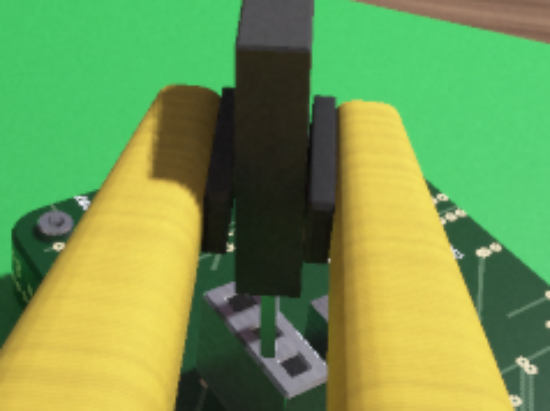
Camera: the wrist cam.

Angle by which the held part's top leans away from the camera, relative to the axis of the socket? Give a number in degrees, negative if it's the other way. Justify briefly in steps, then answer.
If it were straight, the held part would be seen about 46° from end-on
It's seen about 43° from end-on
Its top leans 46 - 43 = 3° closer to the camera, so its bottom points farther from the camera
Final answer: -3
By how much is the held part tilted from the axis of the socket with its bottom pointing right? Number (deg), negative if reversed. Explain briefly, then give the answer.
Bottom at x=270, y=313
30 mm back along its center line: x=276, y=75
If it were straight, that would be at x=302, y=69
The difference has a component of 25.1 px left
At about 11.23 px/mm, that's 25.1 / 11.23 = 2.2 mm
Its top leans asin(2.2 / 30) = 4° that way, so its bottom points right
Final answer: 4
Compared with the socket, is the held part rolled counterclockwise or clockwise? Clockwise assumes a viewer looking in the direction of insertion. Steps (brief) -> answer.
Across its bottom, its midline runs from x=263, y=312 to x=278, y=313
Matched to the socket, that would run from x=264, y=316 to x=277, y=310
So it's rolled about 37° clockwise
Final answer: Clockwise
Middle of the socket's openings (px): x=266, y=331
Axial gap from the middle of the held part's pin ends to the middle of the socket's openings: 1.9 mm
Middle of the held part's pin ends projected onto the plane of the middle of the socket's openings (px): x=269, y=326
